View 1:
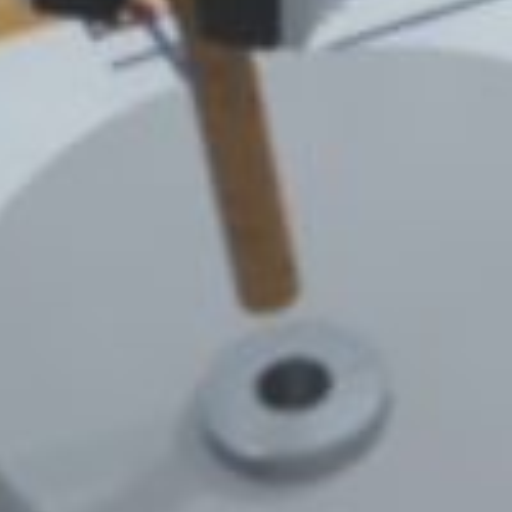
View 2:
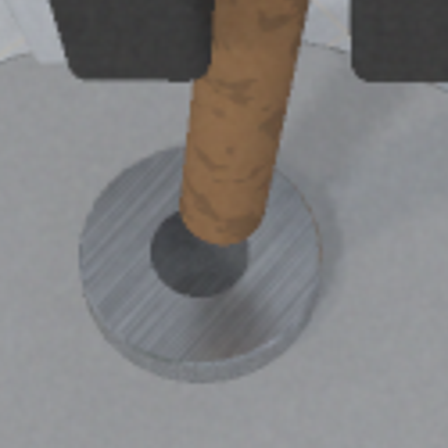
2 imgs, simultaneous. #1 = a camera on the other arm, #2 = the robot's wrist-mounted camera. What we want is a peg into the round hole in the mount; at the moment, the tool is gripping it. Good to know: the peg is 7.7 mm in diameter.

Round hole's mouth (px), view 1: (293, 384)
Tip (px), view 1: (269, 293)
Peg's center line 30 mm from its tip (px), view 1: (227, 99)
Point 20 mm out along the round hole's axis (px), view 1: (281, 266)
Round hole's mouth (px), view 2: (200, 251)
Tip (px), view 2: (222, 205)
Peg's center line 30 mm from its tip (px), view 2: (248, 41)
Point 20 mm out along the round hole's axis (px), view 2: (192, 161)
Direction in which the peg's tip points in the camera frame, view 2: [-0.14, 0.58, 0.80]
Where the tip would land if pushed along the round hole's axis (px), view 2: (225, 265)
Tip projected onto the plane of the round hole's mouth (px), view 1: (277, 374)
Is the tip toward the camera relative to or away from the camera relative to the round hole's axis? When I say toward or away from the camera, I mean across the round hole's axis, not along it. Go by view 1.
Away
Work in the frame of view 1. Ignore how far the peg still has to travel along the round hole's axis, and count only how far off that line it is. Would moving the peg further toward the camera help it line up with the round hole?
Yes
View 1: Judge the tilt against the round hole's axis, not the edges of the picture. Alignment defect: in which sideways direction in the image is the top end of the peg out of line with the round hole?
Left
